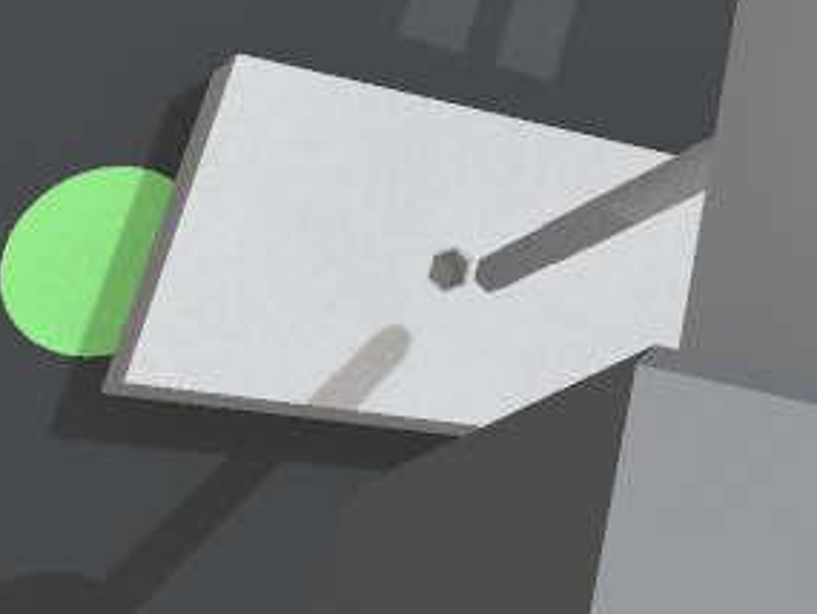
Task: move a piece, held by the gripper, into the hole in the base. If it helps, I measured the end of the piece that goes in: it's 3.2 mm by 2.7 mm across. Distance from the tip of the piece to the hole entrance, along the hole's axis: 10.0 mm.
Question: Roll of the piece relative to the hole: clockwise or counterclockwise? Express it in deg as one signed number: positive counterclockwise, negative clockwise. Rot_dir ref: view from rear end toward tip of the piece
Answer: -3

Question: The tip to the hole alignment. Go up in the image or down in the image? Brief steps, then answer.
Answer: Tip at x=490, y=274, hole at x=449, y=269
Gap along the axis ≈ 10.0 mm
Pushed straight in, it lands at x=444, y=292
Its miss has a component of 19.4 px down in the image
Scale that way ≈ 11.87 px/mm
Offset = 19.4 / 11.87 = 1.6 mm
So: Up

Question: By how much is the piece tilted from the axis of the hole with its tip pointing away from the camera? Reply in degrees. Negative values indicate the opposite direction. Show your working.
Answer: If it were straight, the piece would be seen about 23° from end-on
It's seen about 29° from end-on
Its rear end leans 29 - 23 = 6° farther from the camera, so its tip points closer to the camera
So: -6

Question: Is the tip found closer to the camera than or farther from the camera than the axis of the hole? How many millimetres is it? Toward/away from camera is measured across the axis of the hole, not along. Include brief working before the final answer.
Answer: Tip at x=490, y=274, hole at x=449, y=269
Gap along the axis ≈ 10.0 mm
Pushed straight in, it lands at x=444, y=292
Its miss has a component of 12.2 px closer to the camera
Scale that way ≈ 12.19 px/mm
Offset = 12.2 / 12.19 = 1.0 mm
So: Closer, 1.0 mm

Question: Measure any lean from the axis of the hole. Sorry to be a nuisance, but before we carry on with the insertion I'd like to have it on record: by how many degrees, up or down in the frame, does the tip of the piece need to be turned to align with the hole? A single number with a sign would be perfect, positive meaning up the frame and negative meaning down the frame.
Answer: +3°

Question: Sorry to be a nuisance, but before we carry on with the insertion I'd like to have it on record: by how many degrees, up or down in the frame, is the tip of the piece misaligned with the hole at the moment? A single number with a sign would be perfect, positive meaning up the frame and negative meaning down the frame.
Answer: -3°
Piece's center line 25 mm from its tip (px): x=656, y=190
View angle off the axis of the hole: 22 degrees
